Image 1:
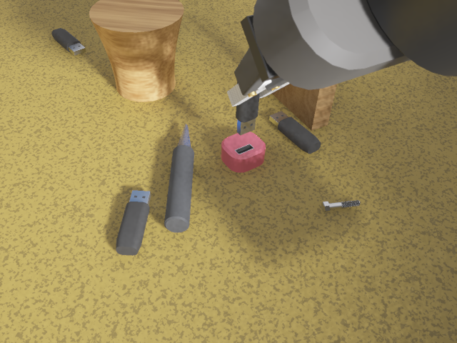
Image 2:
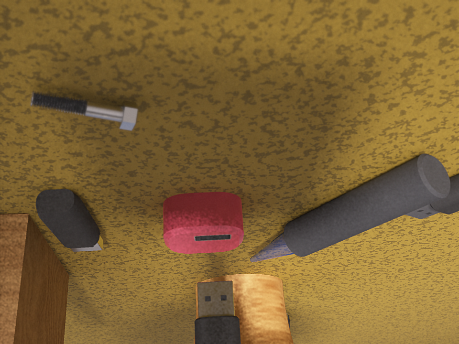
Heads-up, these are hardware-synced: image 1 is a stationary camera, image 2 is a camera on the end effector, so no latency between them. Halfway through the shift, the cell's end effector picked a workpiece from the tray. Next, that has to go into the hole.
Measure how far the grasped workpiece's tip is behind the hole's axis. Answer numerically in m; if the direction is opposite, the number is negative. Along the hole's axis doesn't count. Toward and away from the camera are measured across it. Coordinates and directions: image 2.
-0.0002

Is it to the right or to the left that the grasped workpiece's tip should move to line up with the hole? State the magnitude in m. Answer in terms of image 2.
0.0000 m

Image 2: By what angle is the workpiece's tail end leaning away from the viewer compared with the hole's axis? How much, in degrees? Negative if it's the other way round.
0
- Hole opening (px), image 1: x=244, y=149
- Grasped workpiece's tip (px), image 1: x=245, y=131
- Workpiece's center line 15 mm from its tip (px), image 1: x=246, y=113
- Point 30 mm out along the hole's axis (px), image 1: x=246, y=114
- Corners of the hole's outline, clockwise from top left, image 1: x=235, y=150, x=249, y=144, x=253, y=148, x=239, y=154
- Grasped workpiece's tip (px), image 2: x=214, y=282
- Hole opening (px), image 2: x=212, y=237
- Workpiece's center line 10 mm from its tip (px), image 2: x=216, y=312
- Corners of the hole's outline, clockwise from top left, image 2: x=195, y=236, x=230, y=234, x=230, y=239, x=195, y=240
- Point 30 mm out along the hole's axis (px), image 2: x=216, y=324
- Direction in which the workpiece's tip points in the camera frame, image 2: [-0.06, -0.90, 0.44]
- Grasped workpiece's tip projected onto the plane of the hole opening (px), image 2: x=212, y=237
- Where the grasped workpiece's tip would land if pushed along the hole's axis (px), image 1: x=244, y=149
